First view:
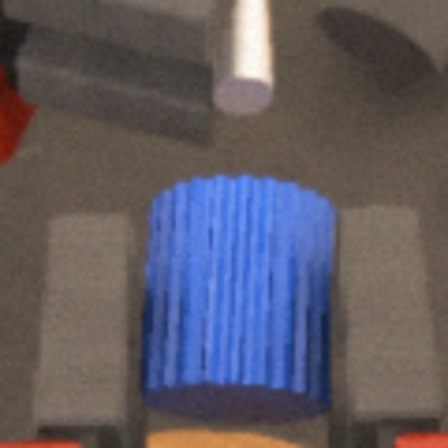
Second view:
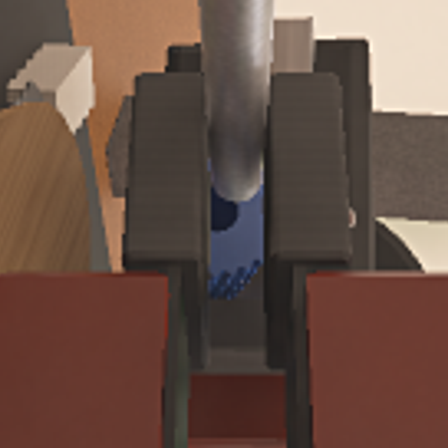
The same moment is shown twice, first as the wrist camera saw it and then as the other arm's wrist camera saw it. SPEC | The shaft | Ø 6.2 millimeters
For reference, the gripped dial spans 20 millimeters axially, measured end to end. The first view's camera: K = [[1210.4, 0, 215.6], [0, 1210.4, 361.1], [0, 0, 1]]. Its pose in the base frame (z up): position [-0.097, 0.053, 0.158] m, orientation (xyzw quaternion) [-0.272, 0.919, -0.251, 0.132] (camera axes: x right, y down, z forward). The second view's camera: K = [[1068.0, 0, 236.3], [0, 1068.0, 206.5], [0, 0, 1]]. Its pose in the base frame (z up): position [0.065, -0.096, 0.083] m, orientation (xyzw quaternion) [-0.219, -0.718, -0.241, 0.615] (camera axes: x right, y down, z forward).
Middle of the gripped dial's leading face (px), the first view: (243, 212)
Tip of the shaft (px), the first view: (243, 95)
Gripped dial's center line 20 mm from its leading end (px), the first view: (232, 404)
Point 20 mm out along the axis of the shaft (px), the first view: (250, 259)
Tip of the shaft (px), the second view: (236, 177)
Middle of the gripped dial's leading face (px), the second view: (215, 208)
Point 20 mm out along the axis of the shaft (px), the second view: (236, 220)
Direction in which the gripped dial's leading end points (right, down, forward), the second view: [0.21, -0.35, -0.91]
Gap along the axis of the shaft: 12.7 mm
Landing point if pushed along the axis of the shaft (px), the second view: (213, 180)
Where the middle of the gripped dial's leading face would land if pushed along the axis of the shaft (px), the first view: (238, 113)
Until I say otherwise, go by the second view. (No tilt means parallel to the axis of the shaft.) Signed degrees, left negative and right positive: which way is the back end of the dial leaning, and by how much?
-12°
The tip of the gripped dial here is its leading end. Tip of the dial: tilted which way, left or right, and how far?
12° to the right
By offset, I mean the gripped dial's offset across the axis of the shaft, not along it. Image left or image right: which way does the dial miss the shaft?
Image left
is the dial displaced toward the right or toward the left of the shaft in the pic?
toward the left
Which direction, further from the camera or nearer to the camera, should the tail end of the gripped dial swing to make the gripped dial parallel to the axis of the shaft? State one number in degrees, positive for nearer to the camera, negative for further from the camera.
-4
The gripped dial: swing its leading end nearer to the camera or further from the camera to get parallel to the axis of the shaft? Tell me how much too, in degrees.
Nearer, 4°
